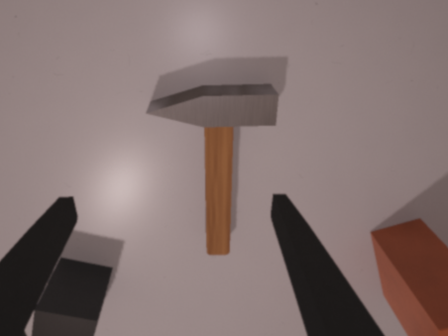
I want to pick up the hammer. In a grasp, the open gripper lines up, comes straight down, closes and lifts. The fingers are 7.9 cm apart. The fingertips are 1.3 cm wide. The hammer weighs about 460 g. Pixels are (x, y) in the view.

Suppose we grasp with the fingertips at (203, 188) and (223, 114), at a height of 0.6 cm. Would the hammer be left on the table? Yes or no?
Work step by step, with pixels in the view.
Way in: a finger hits the hammer at (231, 125).
Answer: Yes
